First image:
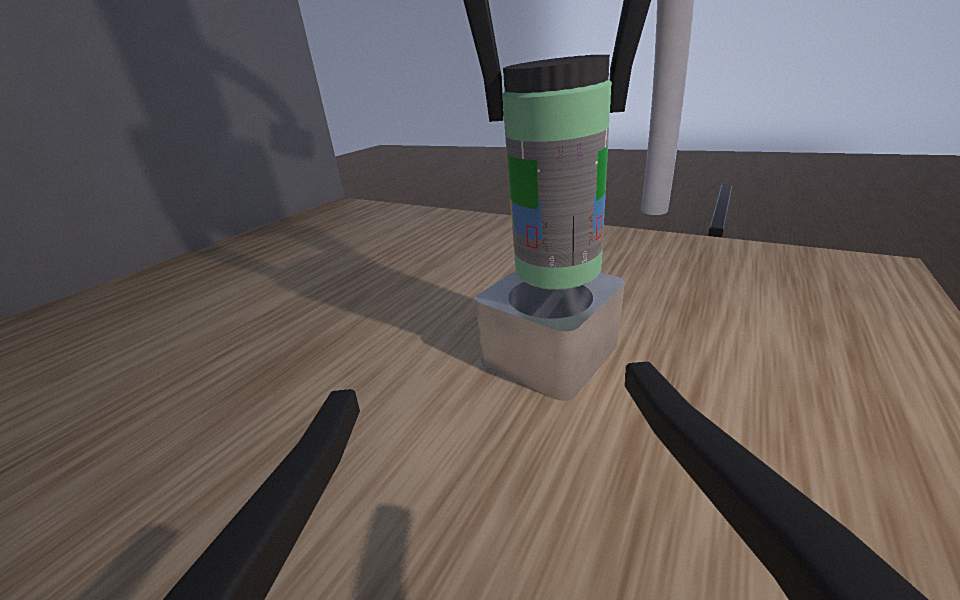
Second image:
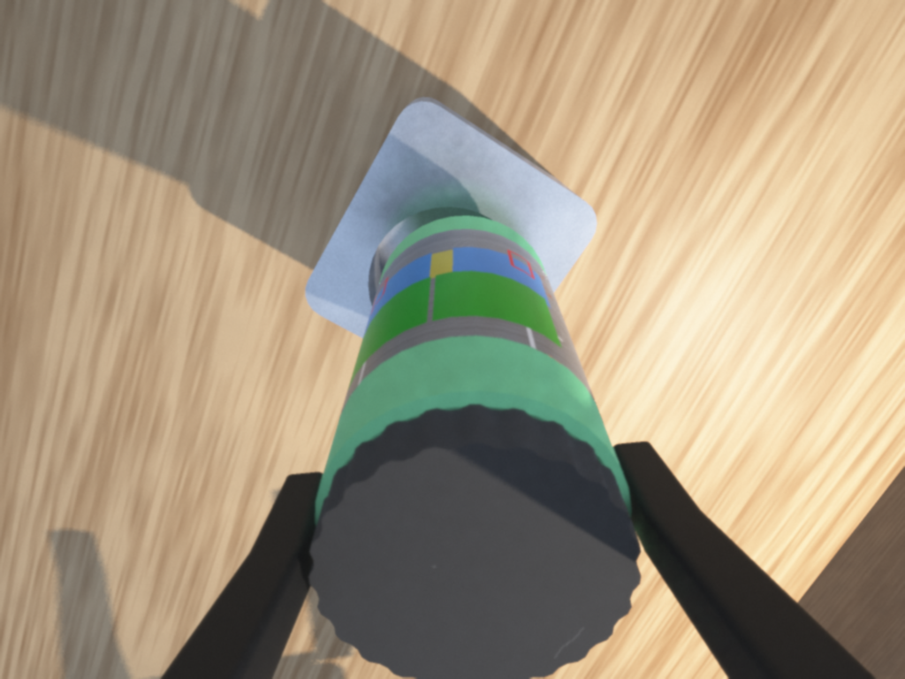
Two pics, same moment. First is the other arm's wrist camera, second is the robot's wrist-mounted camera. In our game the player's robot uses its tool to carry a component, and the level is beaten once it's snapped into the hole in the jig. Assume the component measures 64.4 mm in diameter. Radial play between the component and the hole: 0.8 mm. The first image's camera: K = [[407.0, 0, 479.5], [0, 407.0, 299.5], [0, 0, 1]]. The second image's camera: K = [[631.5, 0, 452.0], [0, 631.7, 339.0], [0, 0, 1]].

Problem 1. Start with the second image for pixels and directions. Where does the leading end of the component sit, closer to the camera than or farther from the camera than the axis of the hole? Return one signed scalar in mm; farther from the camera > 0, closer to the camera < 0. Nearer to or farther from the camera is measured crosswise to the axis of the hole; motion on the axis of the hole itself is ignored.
-2.1
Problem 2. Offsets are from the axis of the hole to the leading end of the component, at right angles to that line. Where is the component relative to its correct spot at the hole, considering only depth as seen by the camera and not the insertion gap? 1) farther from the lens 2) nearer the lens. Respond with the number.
2
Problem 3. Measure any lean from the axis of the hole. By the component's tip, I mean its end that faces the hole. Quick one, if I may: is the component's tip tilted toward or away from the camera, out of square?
Toward
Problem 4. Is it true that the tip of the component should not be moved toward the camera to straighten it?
Yes
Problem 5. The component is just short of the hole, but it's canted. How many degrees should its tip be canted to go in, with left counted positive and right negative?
+2.2°
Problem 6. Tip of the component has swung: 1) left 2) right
2
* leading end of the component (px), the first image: (557, 268)
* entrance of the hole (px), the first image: (550, 296)
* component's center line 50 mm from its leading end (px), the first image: (556, 206)
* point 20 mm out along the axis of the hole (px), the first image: (550, 273)
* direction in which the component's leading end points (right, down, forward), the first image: [0.11, 0.84, 0.54]
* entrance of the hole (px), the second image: (447, 286)
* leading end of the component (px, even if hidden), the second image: (463, 297)
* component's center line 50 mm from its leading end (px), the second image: (466, 358)
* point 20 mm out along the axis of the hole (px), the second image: (449, 302)
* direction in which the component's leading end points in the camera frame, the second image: [0.00, -0.44, 0.90]
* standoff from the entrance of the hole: 22.4 mm
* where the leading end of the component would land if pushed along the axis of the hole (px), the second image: (461, 280)
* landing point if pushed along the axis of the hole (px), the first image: (557, 294)
